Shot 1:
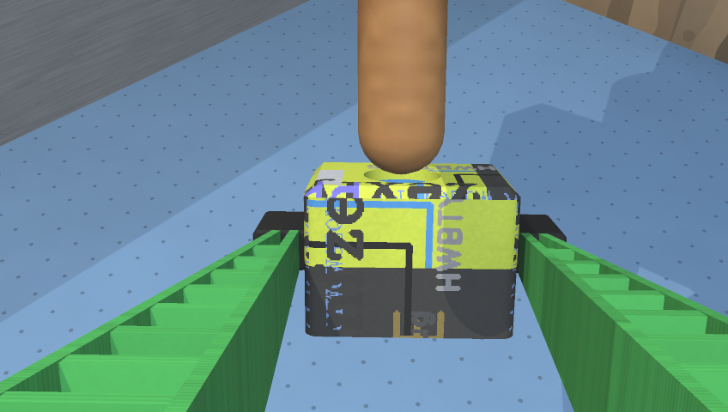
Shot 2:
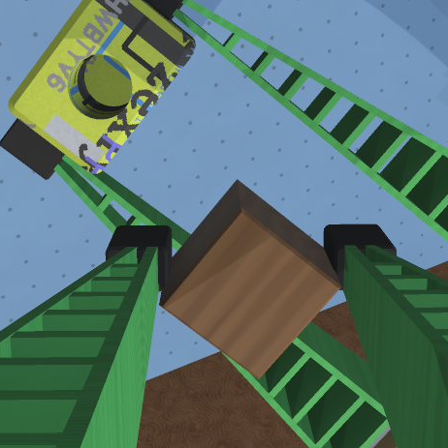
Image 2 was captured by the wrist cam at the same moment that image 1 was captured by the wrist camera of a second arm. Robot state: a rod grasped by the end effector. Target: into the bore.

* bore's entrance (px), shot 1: [402, 174]
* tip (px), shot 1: [400, 172]
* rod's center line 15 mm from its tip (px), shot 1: [402, 51]
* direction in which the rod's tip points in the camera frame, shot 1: [0.00, 0.97, 0.23]
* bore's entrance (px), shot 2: [99, 87]
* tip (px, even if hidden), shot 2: [239, 213]
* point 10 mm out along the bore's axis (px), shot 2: [93, 91]
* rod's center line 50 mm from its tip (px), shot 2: [249, 290]
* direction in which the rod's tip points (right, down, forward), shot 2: [0.00, -0.26, 0.97]
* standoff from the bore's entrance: 8.2 mm
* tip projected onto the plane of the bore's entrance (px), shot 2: [238, 204]
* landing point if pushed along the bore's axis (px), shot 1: [399, 235]
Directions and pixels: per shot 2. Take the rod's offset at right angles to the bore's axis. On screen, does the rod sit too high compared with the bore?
No
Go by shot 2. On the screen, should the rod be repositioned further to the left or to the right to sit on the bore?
It should be repositioned further to the left.
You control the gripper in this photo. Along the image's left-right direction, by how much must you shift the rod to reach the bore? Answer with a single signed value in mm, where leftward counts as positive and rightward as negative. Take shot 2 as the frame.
+30.4 mm
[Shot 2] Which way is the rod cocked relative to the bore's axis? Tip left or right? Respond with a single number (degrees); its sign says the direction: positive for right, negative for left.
0
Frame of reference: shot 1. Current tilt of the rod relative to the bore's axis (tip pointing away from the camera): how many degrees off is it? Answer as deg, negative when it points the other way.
0
